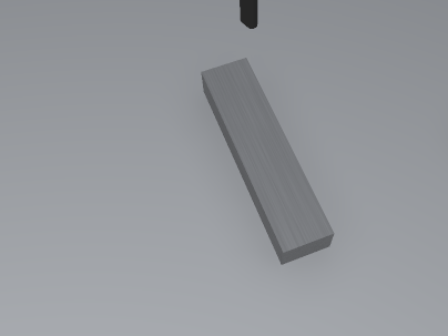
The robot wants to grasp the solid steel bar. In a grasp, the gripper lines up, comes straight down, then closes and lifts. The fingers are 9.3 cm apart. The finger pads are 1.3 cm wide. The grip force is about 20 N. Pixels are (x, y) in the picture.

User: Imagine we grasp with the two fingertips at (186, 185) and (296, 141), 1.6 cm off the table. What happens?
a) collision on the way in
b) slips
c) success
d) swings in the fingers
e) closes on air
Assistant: c
